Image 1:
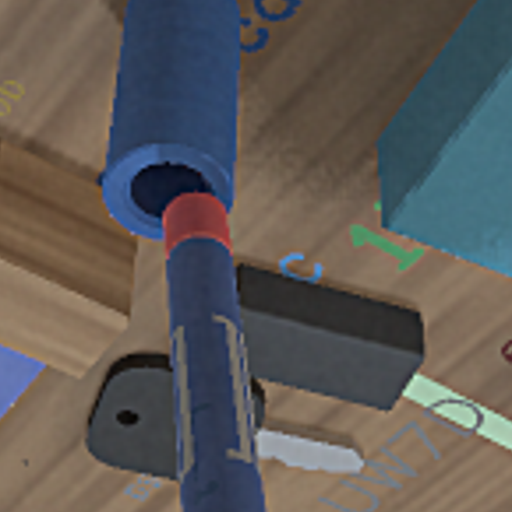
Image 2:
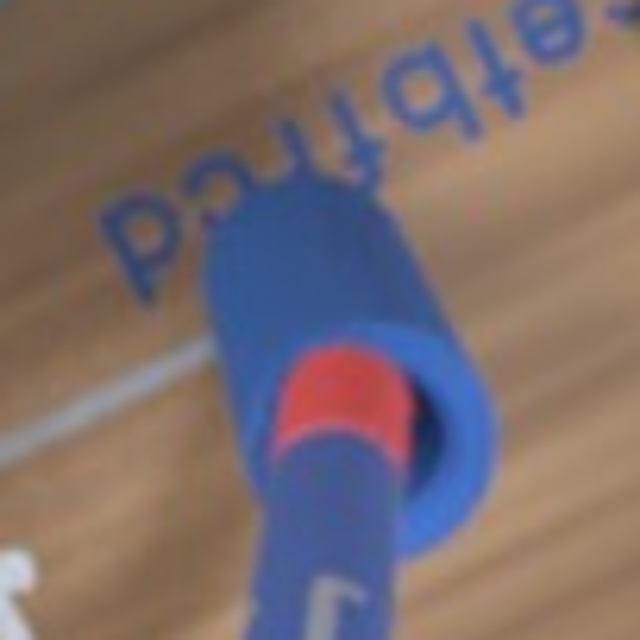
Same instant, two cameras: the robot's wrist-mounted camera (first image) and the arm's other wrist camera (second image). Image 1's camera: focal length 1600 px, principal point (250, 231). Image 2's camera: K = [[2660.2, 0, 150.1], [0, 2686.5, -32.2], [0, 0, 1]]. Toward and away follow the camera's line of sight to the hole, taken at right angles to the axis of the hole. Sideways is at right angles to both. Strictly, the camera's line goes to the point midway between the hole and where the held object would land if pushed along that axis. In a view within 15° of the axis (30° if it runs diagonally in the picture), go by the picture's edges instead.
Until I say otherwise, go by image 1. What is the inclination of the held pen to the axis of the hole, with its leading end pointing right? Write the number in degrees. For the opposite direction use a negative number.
-4
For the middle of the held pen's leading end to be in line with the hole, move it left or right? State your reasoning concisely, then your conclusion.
Leading end at (194, 215), hole at (168, 196)
Gap along the axis ≈ 0.8 mm
Pushed straight in, it lands at (195, 211)
Its miss has a component of 28.1 px right
Scale that way ≈ 8.22 px/mm
Offset = 28.1 / 8.22 = 3.4 mm
Answer: Left
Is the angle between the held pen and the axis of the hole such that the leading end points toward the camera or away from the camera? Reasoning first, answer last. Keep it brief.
If it were straight, the held pen would be seen about 42° from end-on
It's seen about 30° from end-on
Its tail end leans 42 - 30 = 12° toward the camera, so its leading end points away from the camera
Answer: Away
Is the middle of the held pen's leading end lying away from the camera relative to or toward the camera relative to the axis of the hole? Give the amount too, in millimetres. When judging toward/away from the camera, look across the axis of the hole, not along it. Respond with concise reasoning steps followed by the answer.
Image 1: leading end at (194, 215), hole at (168, 196)
Image 2: leading end at (347, 396), hole at (372, 448)
Let g be the gap along the axis, d the offset away from image 1's camera, and s the offset to the right in image 1
s ≈ 3.4 mm
In image 1 it looks 2.1 mm out along the axis: 0.67 g + 0.75 d - 0.01 s = 2.1
In image 2 it looks -3.5 mm out along the axis: 0.37 g - 0.56 d - 0.74 s = -3.5
Solving: g = 0.7 mm, d = 2.2 mm
Answer: Away, 2.2 mm
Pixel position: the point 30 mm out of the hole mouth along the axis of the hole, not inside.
(152, 380)
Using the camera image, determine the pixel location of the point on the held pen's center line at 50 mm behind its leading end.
(220, 479)
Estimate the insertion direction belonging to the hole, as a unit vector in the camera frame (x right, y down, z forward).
[0.02, -0.68, 0.73]
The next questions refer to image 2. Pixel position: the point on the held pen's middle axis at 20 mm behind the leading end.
(326, 566)
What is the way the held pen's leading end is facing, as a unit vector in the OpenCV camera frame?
[0.13, -0.31, 0.94]
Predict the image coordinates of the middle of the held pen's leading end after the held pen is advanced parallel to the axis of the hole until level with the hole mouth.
(345, 392)
